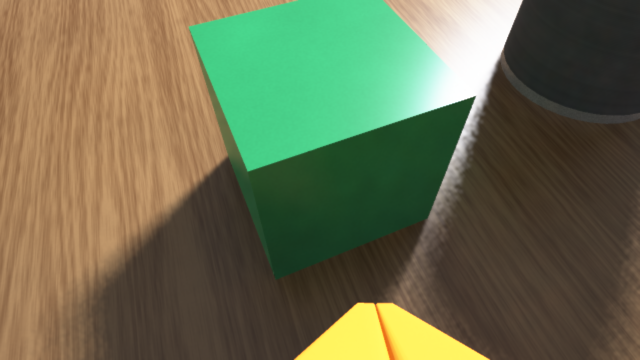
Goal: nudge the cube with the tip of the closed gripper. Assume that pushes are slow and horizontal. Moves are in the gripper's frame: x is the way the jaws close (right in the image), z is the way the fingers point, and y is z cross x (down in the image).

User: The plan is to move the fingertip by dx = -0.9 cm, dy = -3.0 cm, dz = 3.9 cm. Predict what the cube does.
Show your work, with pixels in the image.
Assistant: The push goes from (373, 334) to (329, 156).
In the image, it goes mostly up.
The center of mass is at (321, 132). Projected to the push's height, it's at (320, 110).
The push's line passes through the center of mass.
Pushing up, through the center of mass, slides it with almost no turn.
Answer: It slides along with almost no turn.
